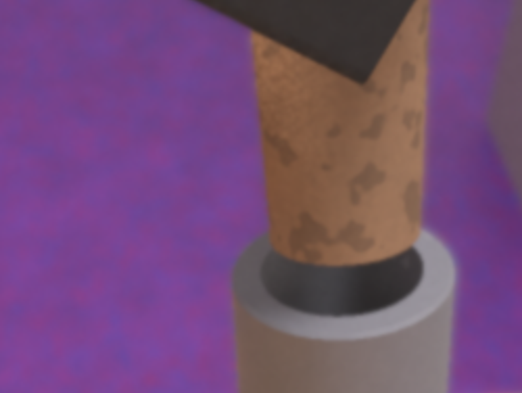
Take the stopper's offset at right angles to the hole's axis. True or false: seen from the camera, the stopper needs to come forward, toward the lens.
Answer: False
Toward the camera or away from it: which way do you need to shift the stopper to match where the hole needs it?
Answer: Away
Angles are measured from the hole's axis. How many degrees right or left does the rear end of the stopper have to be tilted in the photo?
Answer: 2° right.
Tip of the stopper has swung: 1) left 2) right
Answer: 2
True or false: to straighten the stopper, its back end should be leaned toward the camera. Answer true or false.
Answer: true
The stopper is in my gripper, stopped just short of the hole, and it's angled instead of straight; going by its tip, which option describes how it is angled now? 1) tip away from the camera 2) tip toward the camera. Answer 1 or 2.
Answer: 2
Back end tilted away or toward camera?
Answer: away
